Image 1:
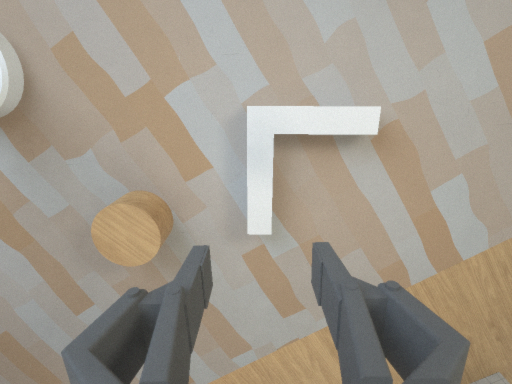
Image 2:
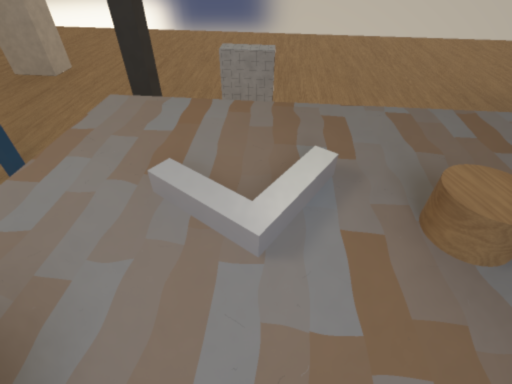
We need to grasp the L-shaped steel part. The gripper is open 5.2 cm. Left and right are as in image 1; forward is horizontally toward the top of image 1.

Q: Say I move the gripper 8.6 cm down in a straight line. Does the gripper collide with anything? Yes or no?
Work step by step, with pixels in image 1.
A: Path of the gripper's tip: (261, 264) to (259, 206)
Height above the table: 15.5 cm to 7.0 cm
Nothing is in the way.
Answer: No
